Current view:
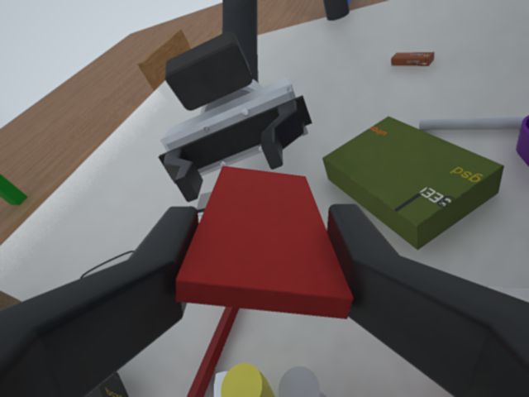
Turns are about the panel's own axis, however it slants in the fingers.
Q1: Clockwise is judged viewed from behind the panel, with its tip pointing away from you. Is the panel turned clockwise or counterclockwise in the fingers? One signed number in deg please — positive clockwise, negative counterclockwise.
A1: 8

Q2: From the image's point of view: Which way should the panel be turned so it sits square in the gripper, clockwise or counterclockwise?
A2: Counterclockwise

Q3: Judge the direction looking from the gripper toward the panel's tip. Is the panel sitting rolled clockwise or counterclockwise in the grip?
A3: Clockwise

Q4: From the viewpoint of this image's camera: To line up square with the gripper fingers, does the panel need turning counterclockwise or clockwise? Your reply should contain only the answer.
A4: Counterclockwise
